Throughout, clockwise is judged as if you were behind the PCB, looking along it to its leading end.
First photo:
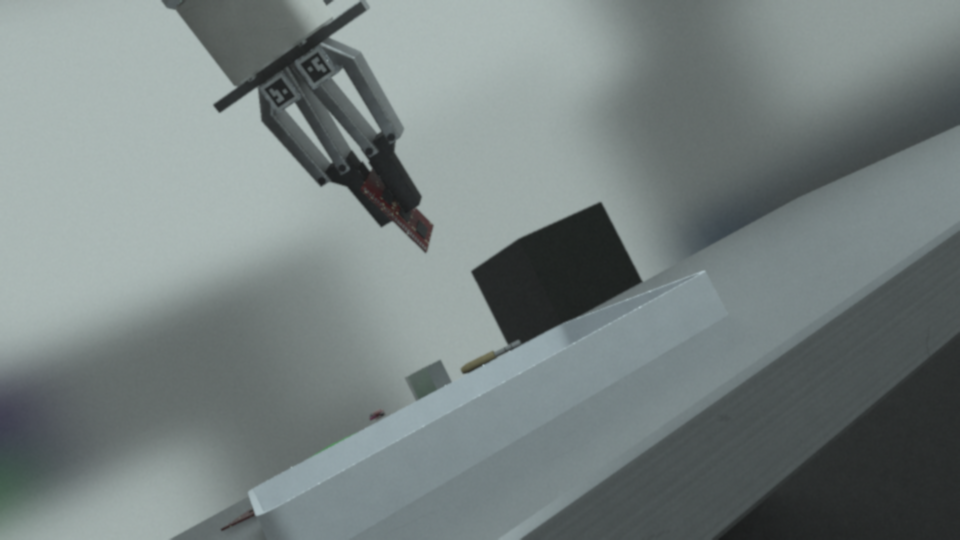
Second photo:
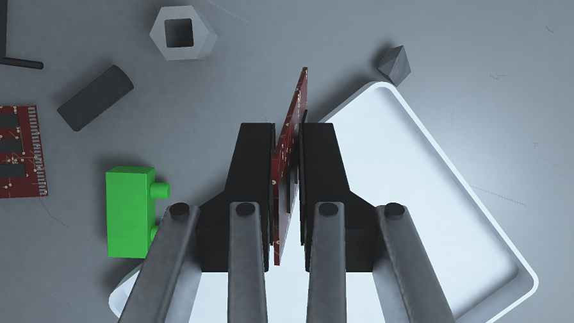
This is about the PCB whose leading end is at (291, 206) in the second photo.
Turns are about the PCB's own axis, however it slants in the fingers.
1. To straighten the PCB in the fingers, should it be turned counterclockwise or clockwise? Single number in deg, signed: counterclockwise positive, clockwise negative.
10.0
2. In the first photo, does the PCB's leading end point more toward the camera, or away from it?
toward
